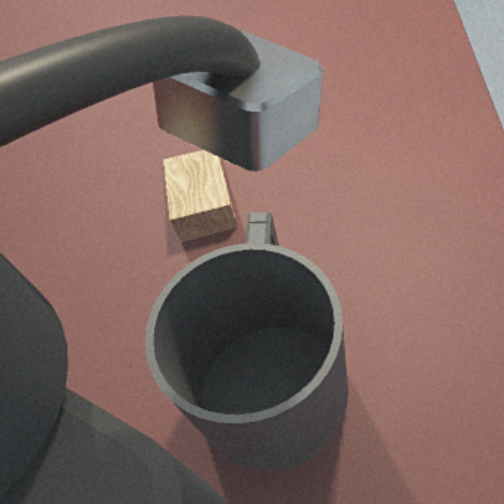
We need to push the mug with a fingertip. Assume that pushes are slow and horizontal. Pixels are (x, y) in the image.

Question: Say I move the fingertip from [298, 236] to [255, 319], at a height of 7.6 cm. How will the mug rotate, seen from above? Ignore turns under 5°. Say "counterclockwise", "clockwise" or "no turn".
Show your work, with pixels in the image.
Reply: In the image, it goes mostly down.
The center of mass is at [263, 358]. Projected to the push's height, it's at [251, 329].
The push's line passes through the center of mass.
Pushing down, through the center of mass, slides it with almost no turn.
Answer: no turn
